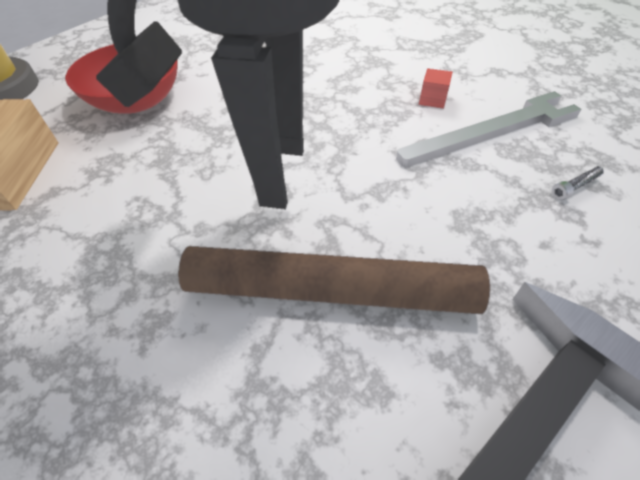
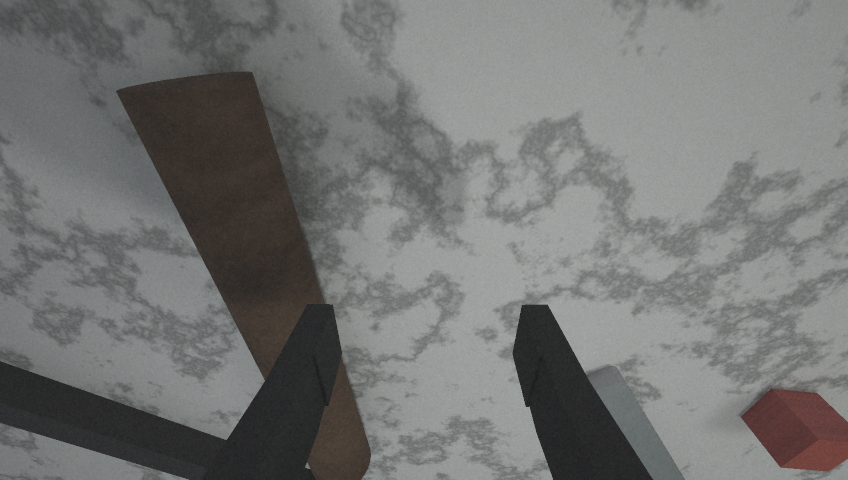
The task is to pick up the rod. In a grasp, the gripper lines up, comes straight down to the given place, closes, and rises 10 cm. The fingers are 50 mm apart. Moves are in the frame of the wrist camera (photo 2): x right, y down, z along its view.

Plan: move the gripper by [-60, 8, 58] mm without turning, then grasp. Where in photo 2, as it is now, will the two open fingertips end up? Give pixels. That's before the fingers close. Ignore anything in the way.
[236, 313] and [347, 313]

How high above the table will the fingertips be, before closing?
10 mm

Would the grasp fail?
No

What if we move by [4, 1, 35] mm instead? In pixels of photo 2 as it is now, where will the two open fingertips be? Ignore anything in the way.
[369, 308] and [501, 309]

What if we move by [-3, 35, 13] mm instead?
[338, 430] and [496, 431]

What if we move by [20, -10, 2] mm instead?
[409, 292] and [584, 293]

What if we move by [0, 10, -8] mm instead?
[330, 377] and [524, 378]

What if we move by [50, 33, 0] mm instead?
[516, 447] and [695, 448]

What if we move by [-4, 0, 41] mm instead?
[353, 302] and [479, 303]

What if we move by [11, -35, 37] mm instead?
[389, 214] and [519, 214]

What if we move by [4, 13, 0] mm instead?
[350, 377] and [529, 378]
